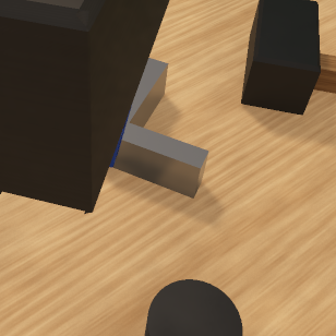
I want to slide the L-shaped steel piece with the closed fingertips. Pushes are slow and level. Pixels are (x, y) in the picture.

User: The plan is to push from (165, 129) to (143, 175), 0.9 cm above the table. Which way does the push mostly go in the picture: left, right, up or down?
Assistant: down

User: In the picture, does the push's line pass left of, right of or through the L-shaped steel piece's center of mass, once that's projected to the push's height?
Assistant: Right of it

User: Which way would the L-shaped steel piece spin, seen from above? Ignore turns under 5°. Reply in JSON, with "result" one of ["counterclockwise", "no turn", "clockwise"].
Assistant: {"result": "clockwise"}
